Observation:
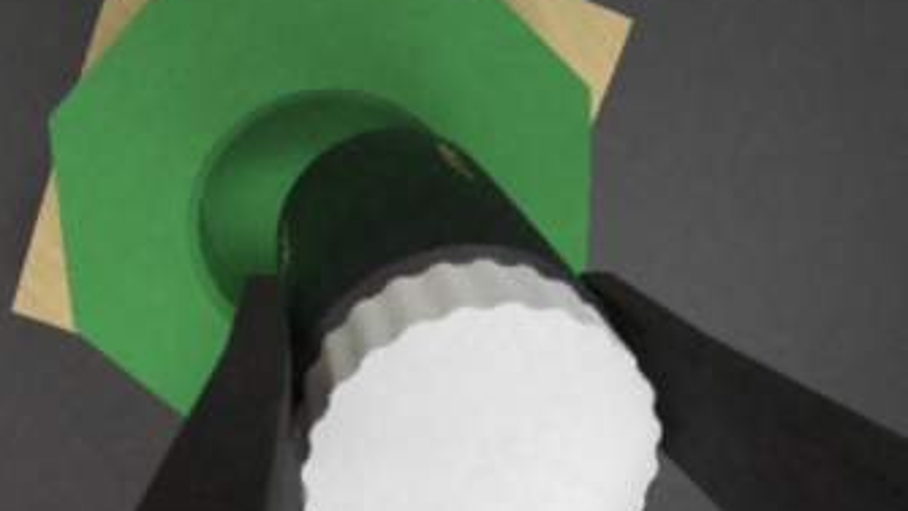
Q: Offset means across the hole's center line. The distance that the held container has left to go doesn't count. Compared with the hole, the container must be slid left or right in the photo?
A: Left

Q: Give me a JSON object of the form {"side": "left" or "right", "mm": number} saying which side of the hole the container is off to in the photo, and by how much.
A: {"side": "right", "mm": 10}

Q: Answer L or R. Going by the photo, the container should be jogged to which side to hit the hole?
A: L
